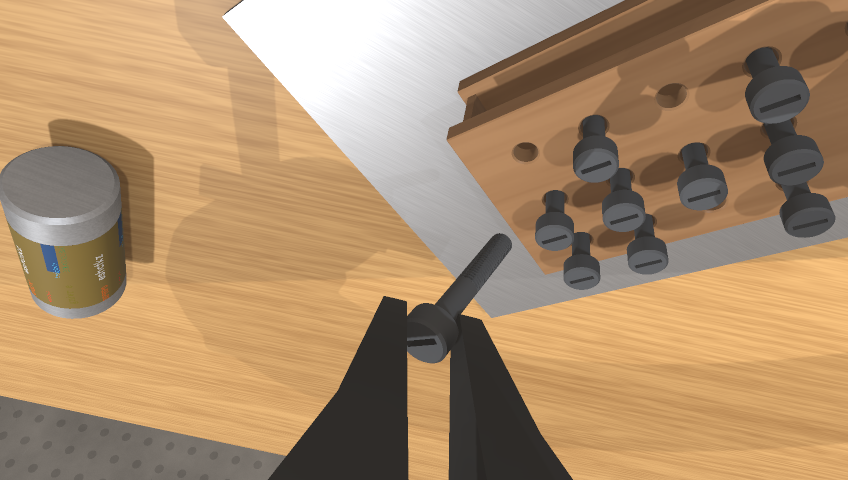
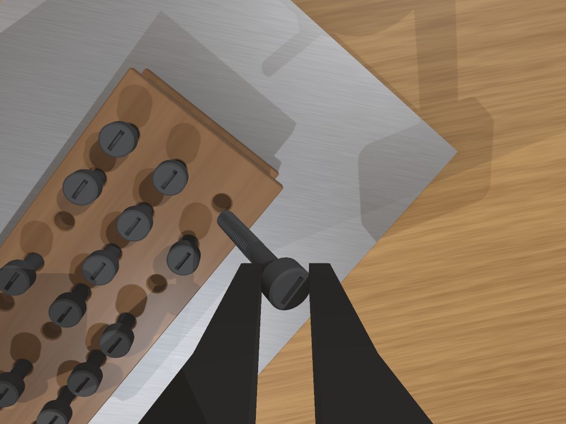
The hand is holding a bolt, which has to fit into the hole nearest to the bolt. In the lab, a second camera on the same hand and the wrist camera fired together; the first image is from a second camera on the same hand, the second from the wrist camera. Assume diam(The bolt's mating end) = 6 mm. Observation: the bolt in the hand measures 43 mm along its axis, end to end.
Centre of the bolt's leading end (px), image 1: (501, 242)
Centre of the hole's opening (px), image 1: (525, 153)
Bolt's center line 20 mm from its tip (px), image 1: (469, 282)
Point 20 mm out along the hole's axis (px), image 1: (522, 199)
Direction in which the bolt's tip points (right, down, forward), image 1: [0.48, -0.47, 0.74]
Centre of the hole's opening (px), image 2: (221, 203)
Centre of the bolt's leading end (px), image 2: (225, 219)
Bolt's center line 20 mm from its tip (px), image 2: (251, 247)
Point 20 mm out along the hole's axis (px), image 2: (218, 218)
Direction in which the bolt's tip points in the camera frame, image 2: [-0.46, -0.37, 0.81]
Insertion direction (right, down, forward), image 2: [-0.08, -0.27, 0.96]
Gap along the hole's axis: 33.9 mm
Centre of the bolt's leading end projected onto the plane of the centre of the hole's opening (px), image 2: (229, 192)
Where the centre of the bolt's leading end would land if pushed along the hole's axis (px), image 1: (510, 159)
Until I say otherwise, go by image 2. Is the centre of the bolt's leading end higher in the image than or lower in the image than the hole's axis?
Higher
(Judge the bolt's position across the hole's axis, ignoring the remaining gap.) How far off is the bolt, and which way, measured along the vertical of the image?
4.1 mm toward the top
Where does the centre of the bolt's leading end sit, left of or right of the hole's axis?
Right
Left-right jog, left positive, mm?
3.2 mm
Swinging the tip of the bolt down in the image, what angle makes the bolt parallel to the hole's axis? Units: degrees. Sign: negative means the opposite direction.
8
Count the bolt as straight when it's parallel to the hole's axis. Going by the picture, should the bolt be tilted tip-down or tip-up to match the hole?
tip-down
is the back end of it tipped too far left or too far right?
right
